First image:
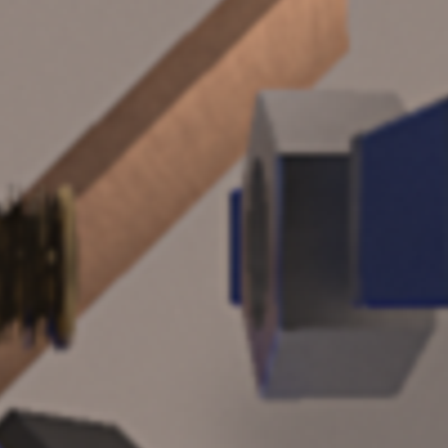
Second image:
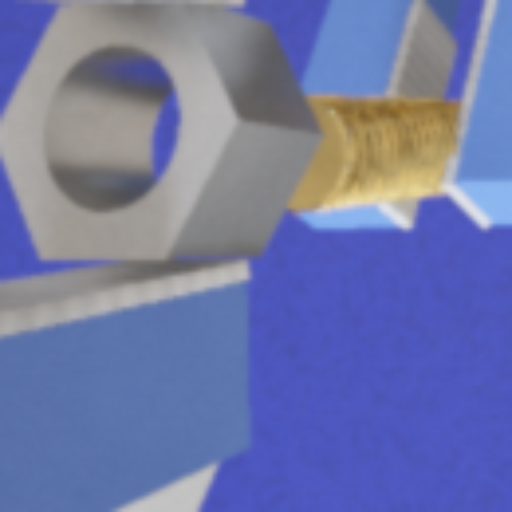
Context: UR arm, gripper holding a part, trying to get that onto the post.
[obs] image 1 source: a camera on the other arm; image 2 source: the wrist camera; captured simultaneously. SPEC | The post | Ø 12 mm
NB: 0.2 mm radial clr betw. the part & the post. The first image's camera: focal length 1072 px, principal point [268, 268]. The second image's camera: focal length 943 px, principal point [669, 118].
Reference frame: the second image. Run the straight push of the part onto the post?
Not yet. Tilt the part's rear end 7° down in the image, pivoting on its leading end. Shift the part 1.5 mm down in the image and 1.7 mm farther from the camera. Then slide it straight on.
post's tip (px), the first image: [70, 268]
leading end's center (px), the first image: [257, 245]
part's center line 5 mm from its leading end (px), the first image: [326, 244]
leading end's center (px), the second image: [212, 141]
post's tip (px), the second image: [296, 154]
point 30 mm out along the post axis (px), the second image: [4, 170]
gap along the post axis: 13.0 mm
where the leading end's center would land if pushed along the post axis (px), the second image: [310, 138]
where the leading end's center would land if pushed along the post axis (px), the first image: [72, 243]
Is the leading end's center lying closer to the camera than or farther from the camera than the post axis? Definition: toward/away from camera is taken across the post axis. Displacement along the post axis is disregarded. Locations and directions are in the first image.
closer
